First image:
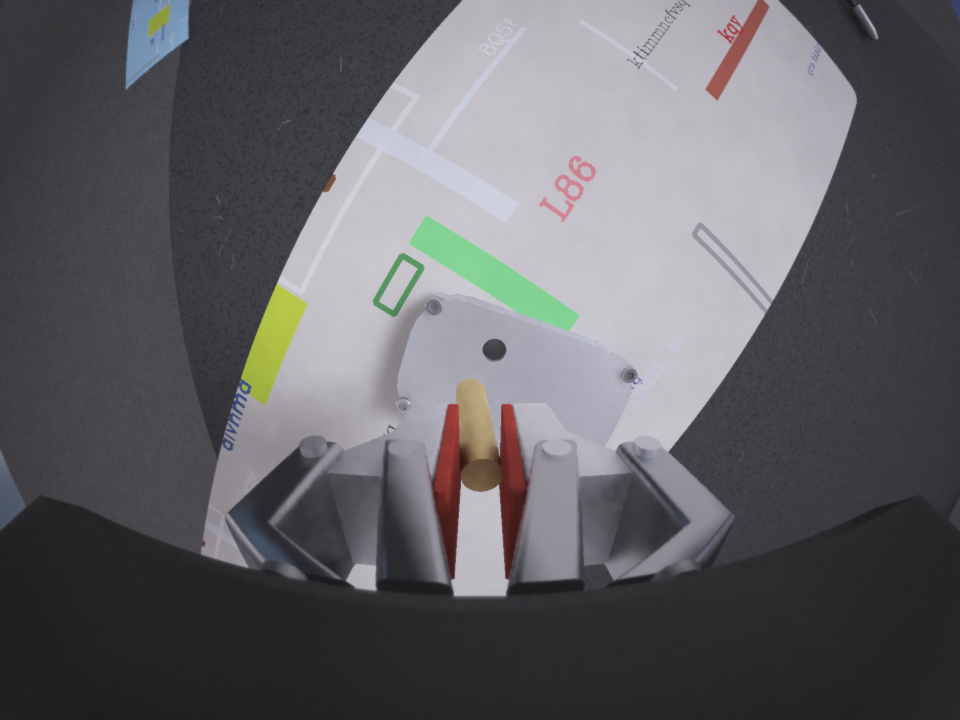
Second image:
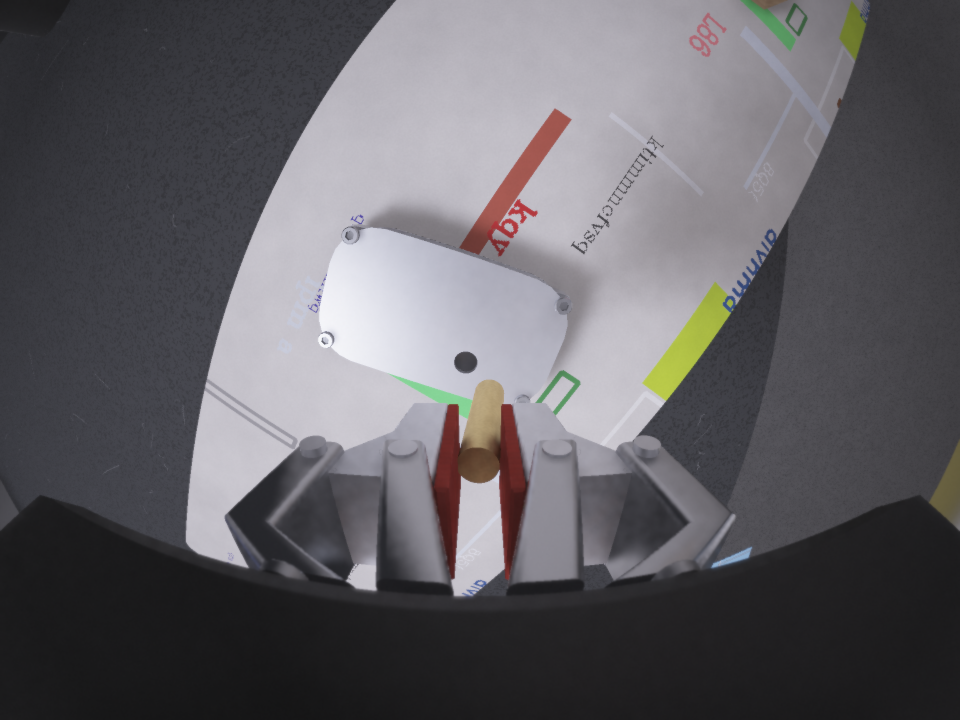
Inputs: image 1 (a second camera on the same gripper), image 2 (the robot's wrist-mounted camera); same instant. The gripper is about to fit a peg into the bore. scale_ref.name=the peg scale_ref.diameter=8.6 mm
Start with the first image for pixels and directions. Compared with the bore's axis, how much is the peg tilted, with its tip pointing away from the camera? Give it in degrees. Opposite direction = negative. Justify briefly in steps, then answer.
Tip at (470, 391)
30 mm back along its center line: (478, 451)
If it were straight, that would be at (467, 443)
The difference has a component of 8.3 px further from the camera
At about 3.92 px/mm, that's 8.3 / 3.92 = 2.1 mm
Its back end leans asin(2.1 / 30) = 4° that way, so its tip points nearer to the camera
So: -4
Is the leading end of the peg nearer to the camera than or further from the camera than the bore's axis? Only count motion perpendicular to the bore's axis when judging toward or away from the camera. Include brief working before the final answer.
The first image: tip at (470, 391), bore at (494, 350)
The second image: tip at (489, 393), bore at (465, 362)
Let g be the gap along the axis, d the offset away from the first image's camera, and s the offset to the right in the first image
s ≈ -8.2 mm
In the first image it looks 11.0 mm out along the axis: 0.27 g + 0.96 d + 0.1 s = 11.0
In the second image it looks 8.2 mm out along the axis: 0.36 g - 0.92 d + 0.13 s = 8.2
Solving: g = 33.3 mm, d = 3.0 mm
So: further
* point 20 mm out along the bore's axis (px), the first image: (496, 367)
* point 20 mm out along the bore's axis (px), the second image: (463, 384)
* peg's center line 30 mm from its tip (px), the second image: (481, 444)
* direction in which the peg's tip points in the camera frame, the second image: [0.08, -0.29, 0.95]
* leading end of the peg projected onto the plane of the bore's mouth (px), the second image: (487, 354)
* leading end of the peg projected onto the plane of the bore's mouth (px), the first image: (472, 358)
